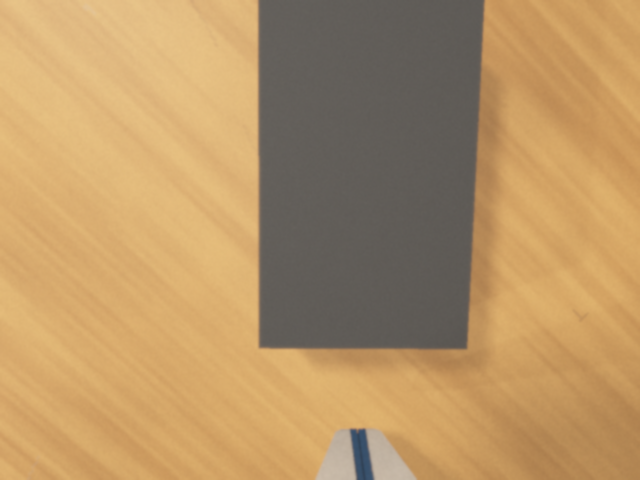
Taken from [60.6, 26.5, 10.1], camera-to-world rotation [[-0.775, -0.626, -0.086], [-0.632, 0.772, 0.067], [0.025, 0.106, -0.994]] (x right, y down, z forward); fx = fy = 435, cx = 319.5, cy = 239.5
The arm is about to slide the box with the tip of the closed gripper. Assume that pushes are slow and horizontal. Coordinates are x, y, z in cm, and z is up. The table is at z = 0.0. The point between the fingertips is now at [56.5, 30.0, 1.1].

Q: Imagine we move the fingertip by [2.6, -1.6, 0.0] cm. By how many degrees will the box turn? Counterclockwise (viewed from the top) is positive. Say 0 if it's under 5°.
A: -6

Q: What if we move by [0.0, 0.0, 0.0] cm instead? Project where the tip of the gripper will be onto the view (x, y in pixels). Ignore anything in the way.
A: [356, 435]
